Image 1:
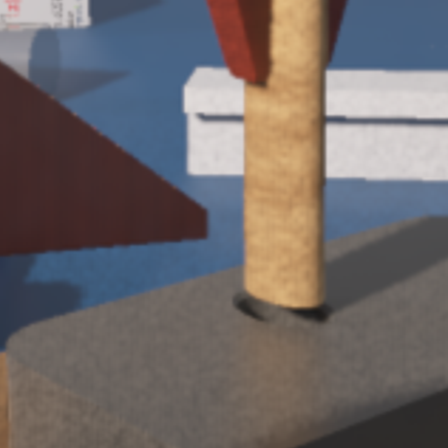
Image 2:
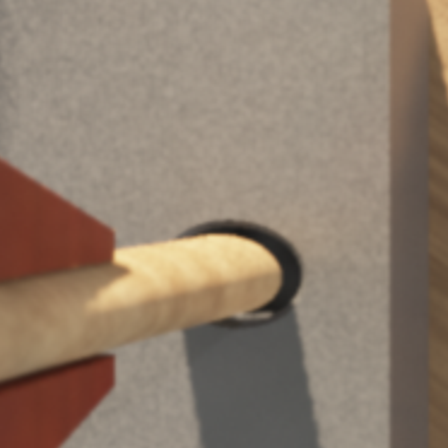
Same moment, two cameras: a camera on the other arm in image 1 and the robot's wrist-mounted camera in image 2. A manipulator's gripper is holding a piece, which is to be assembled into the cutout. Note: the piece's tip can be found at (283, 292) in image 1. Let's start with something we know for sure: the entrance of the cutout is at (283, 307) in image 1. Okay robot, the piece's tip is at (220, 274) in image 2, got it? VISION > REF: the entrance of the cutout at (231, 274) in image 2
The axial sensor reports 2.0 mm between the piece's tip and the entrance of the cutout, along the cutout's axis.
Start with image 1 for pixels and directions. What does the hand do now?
It's lined up and straight, so guide it straight in.
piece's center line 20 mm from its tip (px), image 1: (284, 131)
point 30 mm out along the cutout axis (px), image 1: (283, 63)
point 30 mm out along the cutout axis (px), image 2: (76, 307)
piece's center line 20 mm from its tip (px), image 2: (121, 296)
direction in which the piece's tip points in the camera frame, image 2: [0.45, 0.00, 0.89]
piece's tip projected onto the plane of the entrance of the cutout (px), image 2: (229, 273)
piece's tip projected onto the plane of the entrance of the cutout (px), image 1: (283, 308)
